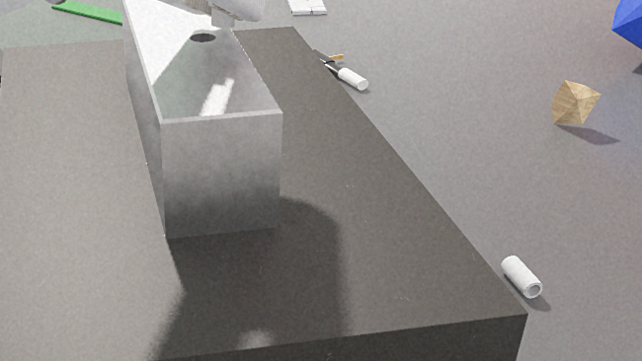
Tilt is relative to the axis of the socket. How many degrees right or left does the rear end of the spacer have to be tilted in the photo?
4° left.
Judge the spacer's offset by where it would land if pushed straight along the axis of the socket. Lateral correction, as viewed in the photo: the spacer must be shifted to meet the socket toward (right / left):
Left
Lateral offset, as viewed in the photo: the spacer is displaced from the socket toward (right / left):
Right
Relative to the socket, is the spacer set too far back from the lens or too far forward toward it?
Too far back from the lens, 6.2 mm.
